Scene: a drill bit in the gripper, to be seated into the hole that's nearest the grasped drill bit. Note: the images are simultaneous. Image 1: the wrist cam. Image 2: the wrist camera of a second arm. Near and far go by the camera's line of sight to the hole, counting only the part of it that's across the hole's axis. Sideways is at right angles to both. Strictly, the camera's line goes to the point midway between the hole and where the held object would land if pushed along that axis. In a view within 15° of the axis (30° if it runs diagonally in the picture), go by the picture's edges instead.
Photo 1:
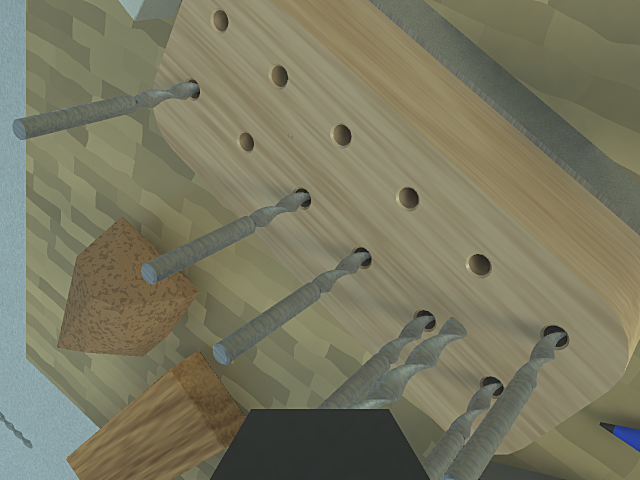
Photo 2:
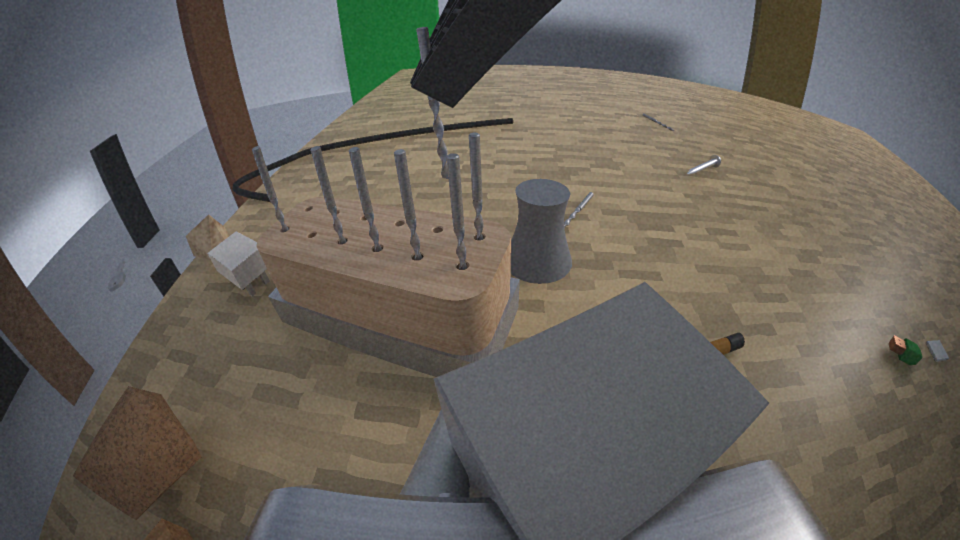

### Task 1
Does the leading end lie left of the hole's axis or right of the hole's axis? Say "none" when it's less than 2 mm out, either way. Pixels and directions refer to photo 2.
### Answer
right
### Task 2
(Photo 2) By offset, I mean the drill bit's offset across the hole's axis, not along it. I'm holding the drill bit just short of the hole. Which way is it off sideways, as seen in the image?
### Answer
Right.
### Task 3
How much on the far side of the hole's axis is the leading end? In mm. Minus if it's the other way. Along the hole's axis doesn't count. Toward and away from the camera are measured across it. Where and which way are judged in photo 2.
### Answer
+1.2
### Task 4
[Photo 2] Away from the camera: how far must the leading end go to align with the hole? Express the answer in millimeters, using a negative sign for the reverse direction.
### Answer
-1.2
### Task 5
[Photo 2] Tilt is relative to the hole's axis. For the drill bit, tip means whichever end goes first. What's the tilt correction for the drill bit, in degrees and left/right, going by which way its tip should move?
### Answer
4° left
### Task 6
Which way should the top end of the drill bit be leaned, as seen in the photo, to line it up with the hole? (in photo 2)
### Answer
Right
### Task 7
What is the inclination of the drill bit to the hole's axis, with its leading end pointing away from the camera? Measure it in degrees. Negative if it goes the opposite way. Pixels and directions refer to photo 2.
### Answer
0
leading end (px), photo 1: (458, 326)
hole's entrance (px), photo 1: (478, 265)
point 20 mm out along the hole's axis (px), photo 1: (429, 312)
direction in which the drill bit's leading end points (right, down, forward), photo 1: [0.63, -0.32, 0.71]
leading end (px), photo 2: (446, 177)
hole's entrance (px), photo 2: (437, 229)
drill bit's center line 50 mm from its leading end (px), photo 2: (425, 47)
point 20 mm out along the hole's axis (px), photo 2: (432, 186)
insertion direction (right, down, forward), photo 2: [0.04, 0.75, 0.66]
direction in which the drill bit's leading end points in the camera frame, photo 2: [0.10, 0.74, 0.67]
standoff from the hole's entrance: 22.5 mm
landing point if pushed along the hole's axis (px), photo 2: (451, 225)
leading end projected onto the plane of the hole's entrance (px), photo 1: (510, 271)
